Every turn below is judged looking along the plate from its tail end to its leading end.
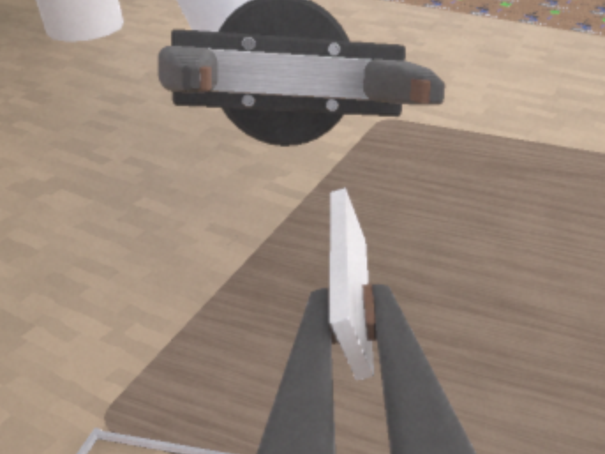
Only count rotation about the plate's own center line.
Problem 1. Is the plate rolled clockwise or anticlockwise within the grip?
Anticlockwise
